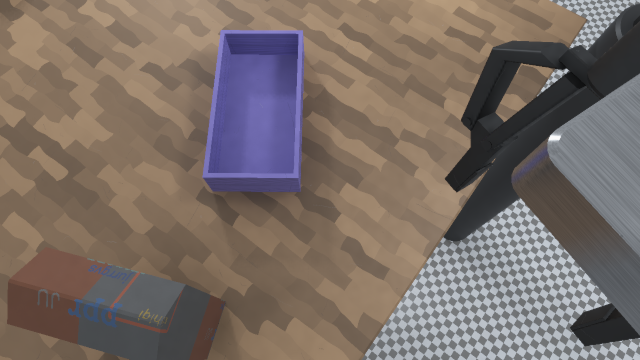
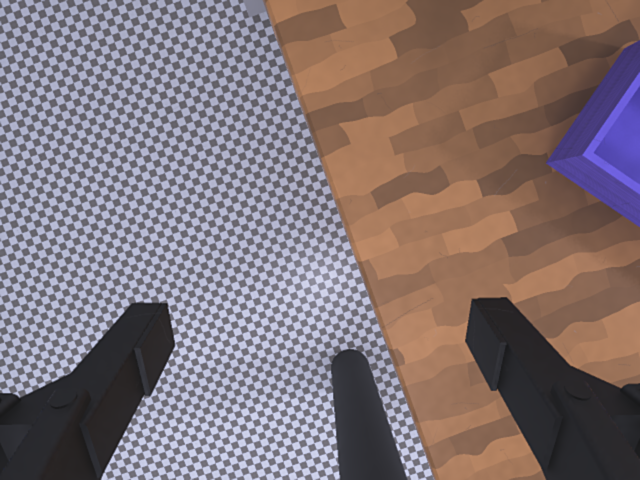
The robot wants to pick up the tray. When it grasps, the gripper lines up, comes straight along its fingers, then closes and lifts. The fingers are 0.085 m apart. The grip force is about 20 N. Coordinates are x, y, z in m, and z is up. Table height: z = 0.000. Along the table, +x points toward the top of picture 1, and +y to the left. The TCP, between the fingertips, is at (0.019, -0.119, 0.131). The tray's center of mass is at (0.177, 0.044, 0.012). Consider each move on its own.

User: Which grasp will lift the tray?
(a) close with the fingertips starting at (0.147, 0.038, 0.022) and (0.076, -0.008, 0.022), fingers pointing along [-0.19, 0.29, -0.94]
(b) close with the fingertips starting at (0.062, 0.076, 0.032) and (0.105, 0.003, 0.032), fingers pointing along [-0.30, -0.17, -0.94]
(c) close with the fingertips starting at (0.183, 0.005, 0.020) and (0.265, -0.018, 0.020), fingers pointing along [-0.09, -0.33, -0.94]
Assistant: (a)

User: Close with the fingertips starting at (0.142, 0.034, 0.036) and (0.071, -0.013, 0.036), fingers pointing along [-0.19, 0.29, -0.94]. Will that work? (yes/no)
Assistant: no

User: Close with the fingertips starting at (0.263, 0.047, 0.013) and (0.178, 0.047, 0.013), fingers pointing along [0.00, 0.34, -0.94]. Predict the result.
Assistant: It's held firmly, and lifts cleanly.

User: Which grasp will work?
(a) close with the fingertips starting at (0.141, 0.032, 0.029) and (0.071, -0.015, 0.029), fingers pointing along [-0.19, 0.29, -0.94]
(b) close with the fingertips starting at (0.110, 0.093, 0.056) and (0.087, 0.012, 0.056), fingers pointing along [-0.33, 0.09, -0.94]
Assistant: (a)

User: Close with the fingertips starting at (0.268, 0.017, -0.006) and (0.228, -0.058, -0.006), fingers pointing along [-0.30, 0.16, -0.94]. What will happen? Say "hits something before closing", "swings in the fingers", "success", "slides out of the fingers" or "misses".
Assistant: hits something before closing

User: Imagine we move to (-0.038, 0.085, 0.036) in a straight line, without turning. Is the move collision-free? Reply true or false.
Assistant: false
